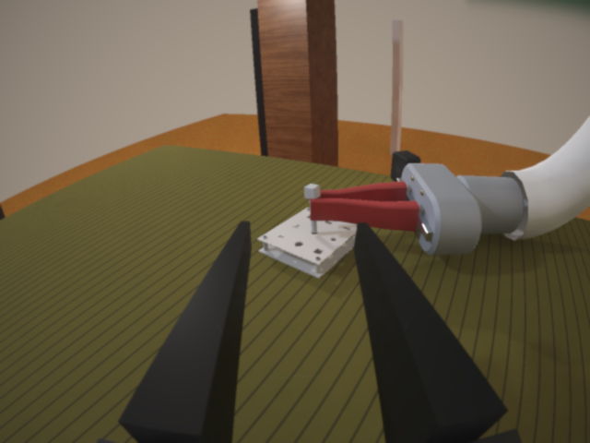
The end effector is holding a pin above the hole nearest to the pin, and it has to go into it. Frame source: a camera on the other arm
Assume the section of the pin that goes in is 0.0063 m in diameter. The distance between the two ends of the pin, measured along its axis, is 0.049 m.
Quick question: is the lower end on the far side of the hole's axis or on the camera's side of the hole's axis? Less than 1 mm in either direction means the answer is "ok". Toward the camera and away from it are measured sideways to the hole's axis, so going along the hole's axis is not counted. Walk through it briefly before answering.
Lower end at [314, 231], hole at [314, 232]
Gap along the axis ≈ 3.0 mm
Pushed straight in, it lands at [314, 234]
Its miss has a component of 1.6 px towards the camera
Scale that way ≈ 0.5 px/mm
Offset = 1.6 / 0.5 = 3.2 mm
Final answer: Camera's side

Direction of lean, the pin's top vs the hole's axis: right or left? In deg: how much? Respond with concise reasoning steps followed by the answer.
Lower end at [314, 231]
30 mm back along its center line: [312, 204]
If it were straight, that would be at [313, 204]
The difference has a component of 0.7 px left
At about 1.03 px/mm, that's 0.7 / 1.03 = 0.7 mm
Its top leans asin(0.7 / 30) = 1° that way, so its lower end points right
Final answer: Left, 1°

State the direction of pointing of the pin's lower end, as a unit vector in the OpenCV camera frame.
[0.07, 0.90, 0.44]
